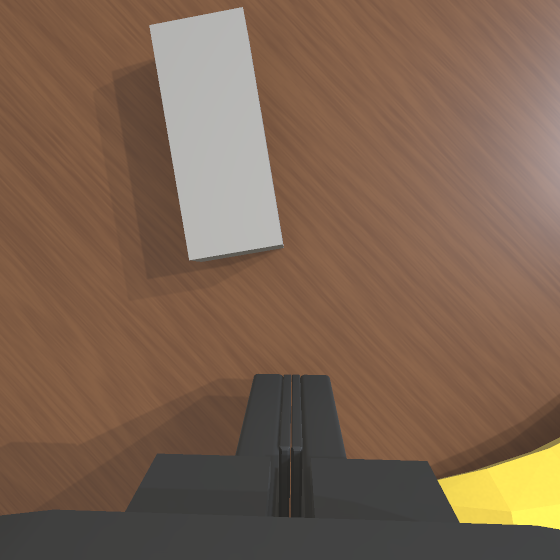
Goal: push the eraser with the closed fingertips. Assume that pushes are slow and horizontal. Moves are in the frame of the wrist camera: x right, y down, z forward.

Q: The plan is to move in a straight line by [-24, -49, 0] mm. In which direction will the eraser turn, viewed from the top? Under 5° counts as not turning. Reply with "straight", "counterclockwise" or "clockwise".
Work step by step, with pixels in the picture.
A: The push goes from [291, 408] to [196, 215].
In the picture, it goes mostly up.
The center of mass is at [220, 143].
The push's line passes left of the center of mass.
Pushing up, left of the center of mass, turns it clockwise.
Answer: clockwise

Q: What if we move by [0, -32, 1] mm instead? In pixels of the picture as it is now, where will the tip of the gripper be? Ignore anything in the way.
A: [289, 283]
